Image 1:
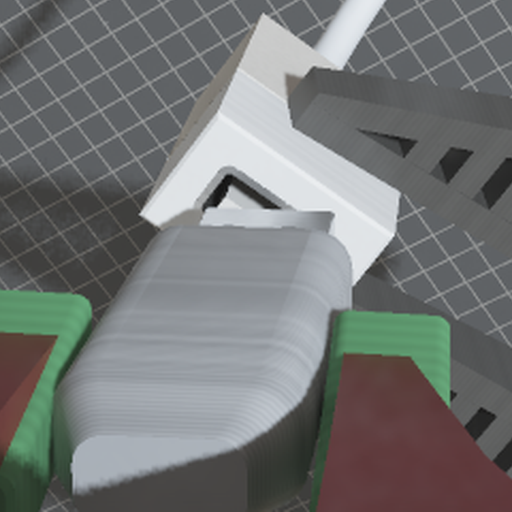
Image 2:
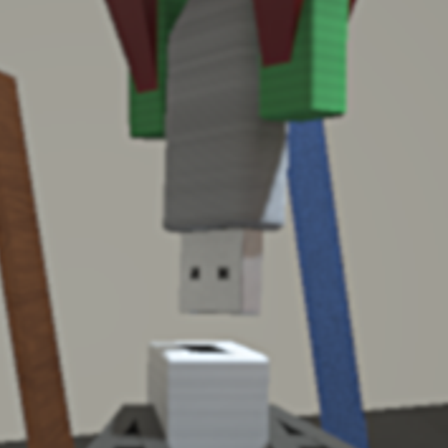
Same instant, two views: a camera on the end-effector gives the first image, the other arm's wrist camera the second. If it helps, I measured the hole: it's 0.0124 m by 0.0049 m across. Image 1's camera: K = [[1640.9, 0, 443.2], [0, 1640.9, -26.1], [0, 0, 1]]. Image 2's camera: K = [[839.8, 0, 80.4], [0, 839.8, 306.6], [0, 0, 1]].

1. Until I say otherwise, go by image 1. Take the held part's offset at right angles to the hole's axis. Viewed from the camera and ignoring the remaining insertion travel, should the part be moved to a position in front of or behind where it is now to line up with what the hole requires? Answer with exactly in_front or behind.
behind
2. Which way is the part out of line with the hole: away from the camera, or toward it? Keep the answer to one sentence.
It is out of line toward the camera.
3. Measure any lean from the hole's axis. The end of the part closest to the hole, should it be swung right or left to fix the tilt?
It should be swung left.
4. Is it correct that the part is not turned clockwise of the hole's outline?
Yes
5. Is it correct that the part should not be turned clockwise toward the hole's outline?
No
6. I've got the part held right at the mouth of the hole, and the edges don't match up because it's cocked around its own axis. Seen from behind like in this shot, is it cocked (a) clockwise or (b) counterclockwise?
b
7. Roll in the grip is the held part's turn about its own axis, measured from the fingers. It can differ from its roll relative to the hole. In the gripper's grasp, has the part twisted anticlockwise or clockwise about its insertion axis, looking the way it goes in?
Anticlockwise
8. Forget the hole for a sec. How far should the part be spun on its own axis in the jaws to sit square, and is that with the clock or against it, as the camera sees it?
3 degrees with the clock
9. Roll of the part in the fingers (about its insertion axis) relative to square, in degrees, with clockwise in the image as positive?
-3°
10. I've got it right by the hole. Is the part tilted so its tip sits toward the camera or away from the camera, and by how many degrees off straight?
Tip away from the camera, 3°
